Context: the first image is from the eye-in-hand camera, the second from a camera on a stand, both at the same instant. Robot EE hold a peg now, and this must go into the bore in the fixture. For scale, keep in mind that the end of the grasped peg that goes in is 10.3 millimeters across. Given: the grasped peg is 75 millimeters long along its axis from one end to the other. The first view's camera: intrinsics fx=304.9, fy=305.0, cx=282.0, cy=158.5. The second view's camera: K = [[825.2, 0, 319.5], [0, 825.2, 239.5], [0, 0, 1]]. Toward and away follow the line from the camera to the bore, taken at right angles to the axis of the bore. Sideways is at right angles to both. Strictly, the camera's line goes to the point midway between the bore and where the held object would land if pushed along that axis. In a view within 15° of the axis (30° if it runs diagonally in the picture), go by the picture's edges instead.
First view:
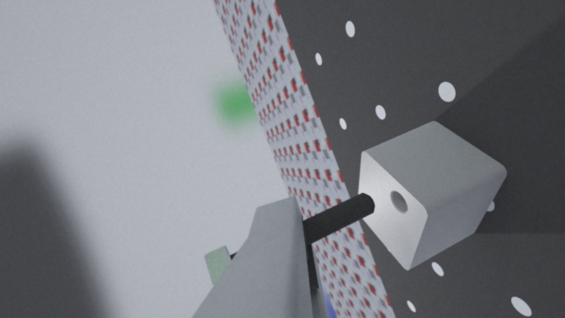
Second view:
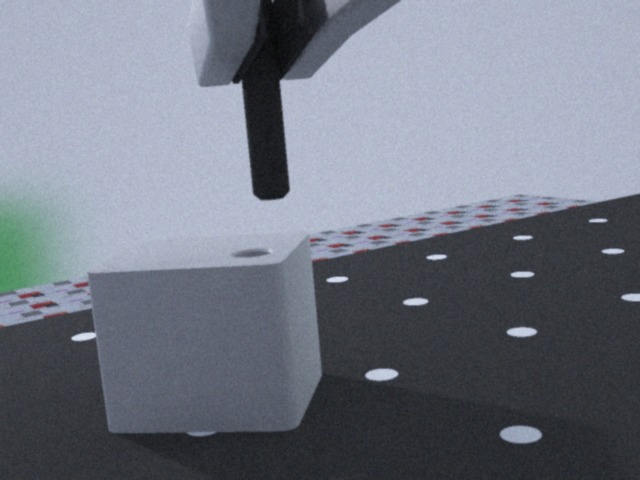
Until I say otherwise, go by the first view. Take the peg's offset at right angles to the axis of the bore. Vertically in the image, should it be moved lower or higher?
Lower

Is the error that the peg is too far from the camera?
No

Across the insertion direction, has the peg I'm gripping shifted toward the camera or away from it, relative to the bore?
It has shifted toward the camera.

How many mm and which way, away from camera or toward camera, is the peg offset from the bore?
4.0 mm toward the camera.
